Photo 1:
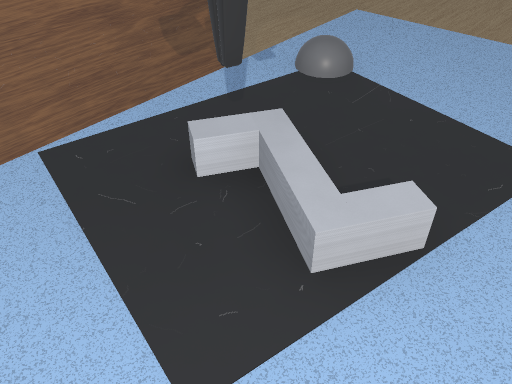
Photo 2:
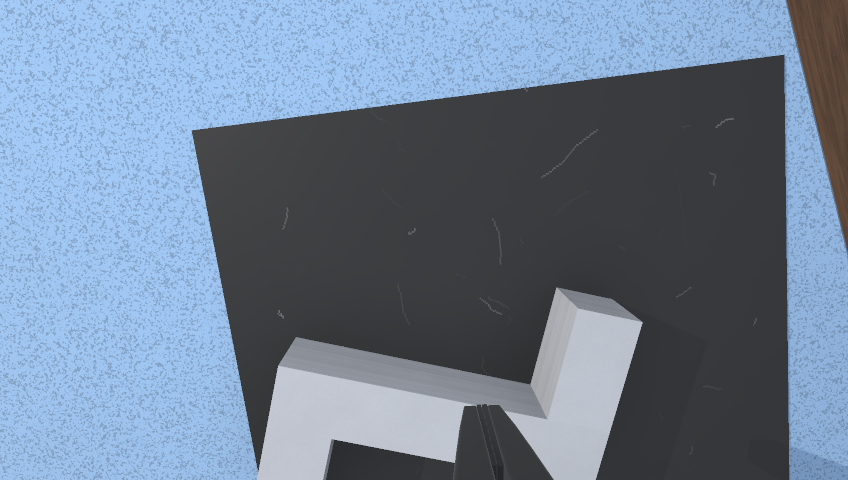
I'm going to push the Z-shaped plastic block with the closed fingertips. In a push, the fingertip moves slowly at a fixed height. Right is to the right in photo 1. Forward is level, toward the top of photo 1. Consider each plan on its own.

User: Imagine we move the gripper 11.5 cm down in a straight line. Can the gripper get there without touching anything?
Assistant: No

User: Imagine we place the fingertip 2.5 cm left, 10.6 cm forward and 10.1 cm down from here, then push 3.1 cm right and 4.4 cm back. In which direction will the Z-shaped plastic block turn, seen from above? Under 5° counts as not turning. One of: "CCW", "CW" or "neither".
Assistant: neither

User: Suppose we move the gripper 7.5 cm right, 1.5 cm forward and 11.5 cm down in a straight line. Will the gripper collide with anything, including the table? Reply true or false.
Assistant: true

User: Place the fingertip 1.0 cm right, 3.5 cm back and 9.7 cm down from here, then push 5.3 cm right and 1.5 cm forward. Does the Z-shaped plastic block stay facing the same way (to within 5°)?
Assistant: No.

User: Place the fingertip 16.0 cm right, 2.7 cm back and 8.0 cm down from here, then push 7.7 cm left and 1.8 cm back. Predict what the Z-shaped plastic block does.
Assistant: It slides, and turns clockwise by about 15° (seen from above).

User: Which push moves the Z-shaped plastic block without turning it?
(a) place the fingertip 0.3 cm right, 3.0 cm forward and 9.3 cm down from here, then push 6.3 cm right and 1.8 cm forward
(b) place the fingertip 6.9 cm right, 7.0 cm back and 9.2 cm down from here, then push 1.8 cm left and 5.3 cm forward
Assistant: (b)

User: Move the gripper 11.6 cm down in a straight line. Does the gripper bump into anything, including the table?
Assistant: Yes.

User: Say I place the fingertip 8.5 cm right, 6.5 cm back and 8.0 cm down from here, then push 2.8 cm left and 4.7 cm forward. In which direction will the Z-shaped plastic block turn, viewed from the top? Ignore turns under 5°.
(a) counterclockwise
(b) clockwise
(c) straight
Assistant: c

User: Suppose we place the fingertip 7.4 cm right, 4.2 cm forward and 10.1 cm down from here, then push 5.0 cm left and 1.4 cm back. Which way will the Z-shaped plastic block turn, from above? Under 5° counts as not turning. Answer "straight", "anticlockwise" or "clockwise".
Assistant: anticlockwise

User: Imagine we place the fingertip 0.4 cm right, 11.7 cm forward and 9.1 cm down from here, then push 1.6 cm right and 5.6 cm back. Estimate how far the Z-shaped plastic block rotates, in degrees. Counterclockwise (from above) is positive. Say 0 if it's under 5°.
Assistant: 0
